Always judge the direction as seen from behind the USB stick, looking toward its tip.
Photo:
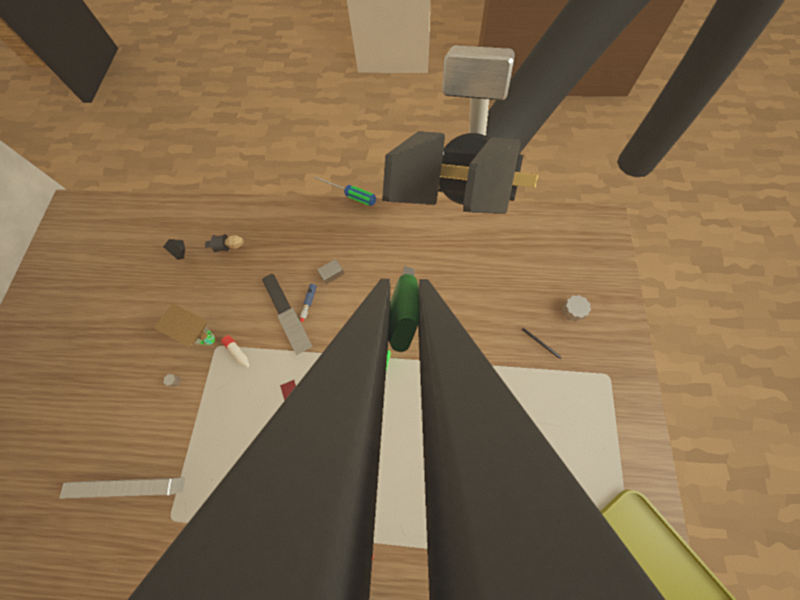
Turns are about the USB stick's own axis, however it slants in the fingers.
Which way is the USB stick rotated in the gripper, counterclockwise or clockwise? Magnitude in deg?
18° clockwise
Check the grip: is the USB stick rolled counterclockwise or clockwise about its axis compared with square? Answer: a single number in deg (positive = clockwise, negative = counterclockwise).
18
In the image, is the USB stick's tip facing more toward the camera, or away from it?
away
